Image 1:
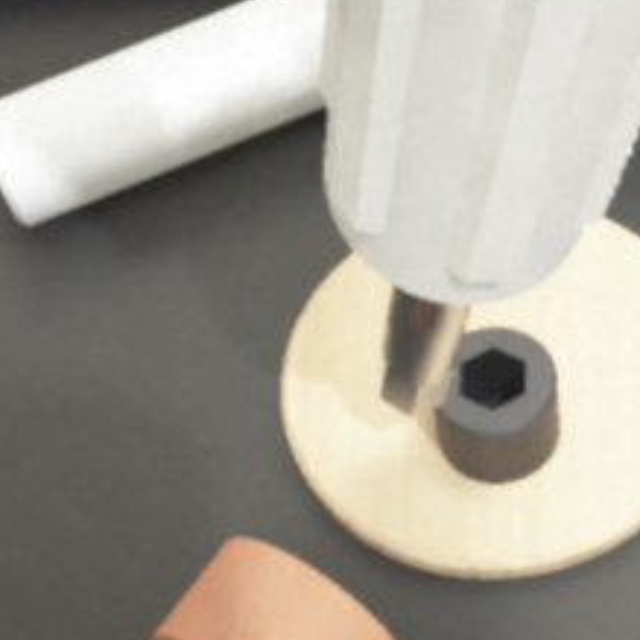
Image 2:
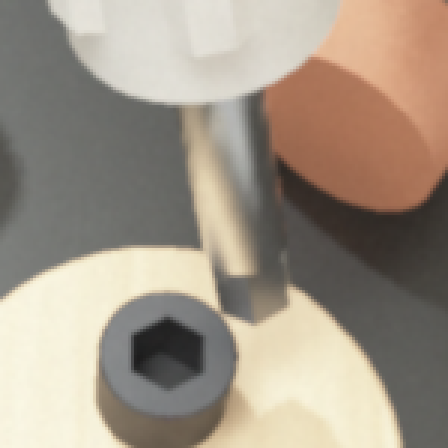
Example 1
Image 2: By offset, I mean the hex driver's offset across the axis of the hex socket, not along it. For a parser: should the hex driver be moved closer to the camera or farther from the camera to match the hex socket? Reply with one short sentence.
It should be moved closer to the camera.
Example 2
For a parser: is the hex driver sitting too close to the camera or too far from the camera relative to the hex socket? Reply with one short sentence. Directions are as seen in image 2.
It is too far from the camera.
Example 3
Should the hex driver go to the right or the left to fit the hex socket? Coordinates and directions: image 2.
It should go to the left.
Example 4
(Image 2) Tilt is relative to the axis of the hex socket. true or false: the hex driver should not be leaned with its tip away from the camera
false
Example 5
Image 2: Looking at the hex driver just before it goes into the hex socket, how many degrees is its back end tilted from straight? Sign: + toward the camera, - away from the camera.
-7°
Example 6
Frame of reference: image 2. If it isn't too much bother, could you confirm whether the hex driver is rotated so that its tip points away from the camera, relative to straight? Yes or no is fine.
No
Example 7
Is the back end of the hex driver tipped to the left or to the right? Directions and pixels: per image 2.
left
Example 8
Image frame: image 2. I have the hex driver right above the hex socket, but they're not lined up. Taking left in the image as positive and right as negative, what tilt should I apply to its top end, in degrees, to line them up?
-14°
